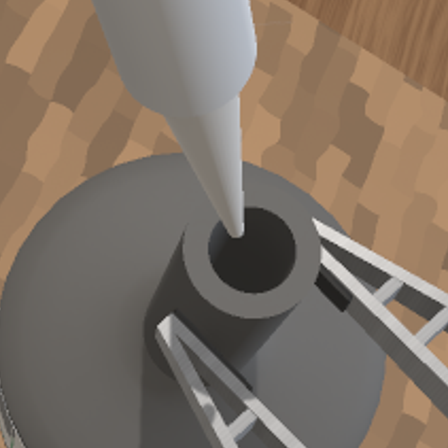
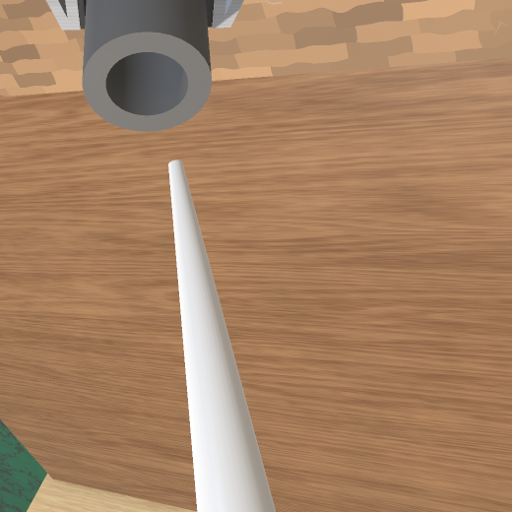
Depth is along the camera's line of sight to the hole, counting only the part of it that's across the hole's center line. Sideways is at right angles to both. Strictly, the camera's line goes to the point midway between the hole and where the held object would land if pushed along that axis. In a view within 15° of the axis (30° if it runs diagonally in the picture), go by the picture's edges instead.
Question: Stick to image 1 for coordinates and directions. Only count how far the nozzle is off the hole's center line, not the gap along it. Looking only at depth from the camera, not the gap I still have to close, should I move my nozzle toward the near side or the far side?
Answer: Toward the far side.
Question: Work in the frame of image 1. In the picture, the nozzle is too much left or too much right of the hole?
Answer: Too much left
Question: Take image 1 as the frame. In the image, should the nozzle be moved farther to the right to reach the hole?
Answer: Yes
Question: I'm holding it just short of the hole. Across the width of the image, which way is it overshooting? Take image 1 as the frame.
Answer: To the left.
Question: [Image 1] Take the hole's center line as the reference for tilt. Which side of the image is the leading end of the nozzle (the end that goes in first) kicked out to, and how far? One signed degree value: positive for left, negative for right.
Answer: -14°
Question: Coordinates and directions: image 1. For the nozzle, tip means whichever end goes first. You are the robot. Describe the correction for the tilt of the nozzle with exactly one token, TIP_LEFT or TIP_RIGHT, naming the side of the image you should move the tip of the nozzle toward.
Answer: TIP_LEFT
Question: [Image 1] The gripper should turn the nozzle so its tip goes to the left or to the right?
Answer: So the tip goes to the left.
